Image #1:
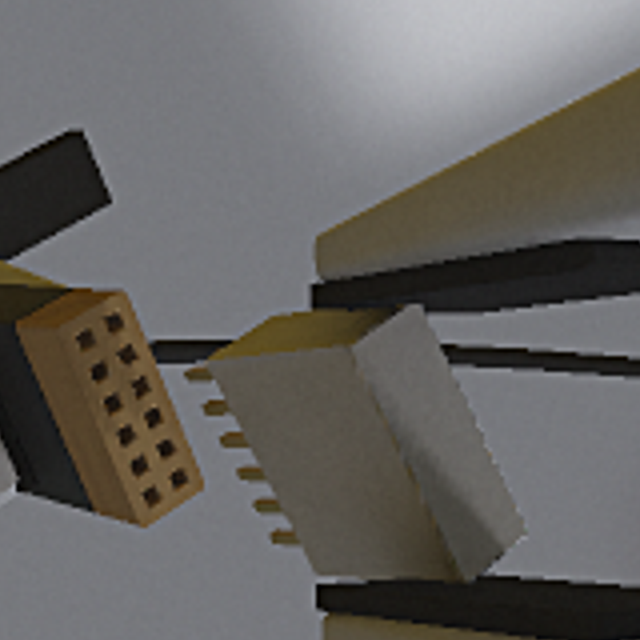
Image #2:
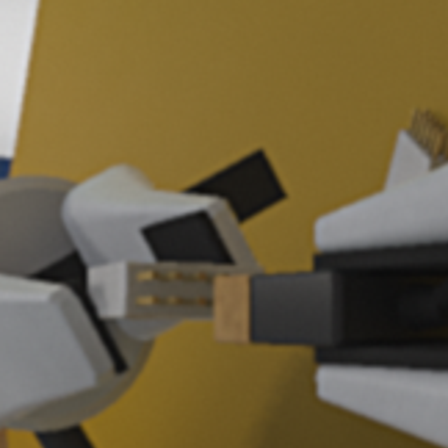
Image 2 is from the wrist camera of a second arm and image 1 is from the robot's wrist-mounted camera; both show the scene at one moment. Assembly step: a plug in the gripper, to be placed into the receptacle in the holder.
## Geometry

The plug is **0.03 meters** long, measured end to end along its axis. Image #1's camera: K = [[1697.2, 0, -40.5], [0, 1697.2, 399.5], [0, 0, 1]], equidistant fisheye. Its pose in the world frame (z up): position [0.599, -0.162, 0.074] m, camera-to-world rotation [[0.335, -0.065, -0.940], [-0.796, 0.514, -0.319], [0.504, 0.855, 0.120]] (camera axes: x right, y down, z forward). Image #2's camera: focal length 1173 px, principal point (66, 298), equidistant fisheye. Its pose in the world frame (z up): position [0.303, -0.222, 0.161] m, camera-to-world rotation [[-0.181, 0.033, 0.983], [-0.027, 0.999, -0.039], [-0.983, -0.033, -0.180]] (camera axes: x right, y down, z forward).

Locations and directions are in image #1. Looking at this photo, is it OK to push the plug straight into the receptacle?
No. Swing the plug's rear end 6° down in the image and 6° away from the camera, pivoting on its tip. Roll it 2° clockwise, as seen from its rear end. Shift the plug 1.4 mm up in the image and 4.7 mm toward the camera. Then slide it straight in.
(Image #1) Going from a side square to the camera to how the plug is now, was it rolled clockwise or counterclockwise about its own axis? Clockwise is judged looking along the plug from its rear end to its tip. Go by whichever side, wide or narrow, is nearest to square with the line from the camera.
counterclockwise
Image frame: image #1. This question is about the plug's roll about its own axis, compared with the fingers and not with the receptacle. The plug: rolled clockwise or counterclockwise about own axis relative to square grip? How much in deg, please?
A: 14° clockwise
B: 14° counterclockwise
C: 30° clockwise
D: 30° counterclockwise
D
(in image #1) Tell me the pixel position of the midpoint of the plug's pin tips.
(247, 447)
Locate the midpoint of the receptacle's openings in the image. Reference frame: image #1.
(134, 410)
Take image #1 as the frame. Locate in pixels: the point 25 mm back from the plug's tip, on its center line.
(406, 443)
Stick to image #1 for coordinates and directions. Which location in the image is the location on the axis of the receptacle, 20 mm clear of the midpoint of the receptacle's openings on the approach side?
(252, 432)
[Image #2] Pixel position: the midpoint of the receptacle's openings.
(288, 308)
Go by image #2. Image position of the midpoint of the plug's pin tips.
(214, 289)
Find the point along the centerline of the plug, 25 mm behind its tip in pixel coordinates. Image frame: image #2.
(161, 294)
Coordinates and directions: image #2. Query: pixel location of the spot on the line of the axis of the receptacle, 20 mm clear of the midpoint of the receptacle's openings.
(216, 309)
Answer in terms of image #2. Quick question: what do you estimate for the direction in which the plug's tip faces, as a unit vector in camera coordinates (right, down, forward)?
[0.22, -0.02, -0.97]
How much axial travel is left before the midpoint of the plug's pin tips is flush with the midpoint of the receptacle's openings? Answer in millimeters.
13.2 mm
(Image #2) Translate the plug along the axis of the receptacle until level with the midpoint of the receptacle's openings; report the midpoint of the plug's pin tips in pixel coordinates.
(262, 287)
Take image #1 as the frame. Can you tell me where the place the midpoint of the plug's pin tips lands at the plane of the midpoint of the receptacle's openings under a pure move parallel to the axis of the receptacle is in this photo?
(171, 432)
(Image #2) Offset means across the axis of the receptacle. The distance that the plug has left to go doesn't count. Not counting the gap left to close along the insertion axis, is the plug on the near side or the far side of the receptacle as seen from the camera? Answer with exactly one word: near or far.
near
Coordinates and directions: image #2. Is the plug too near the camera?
Yes
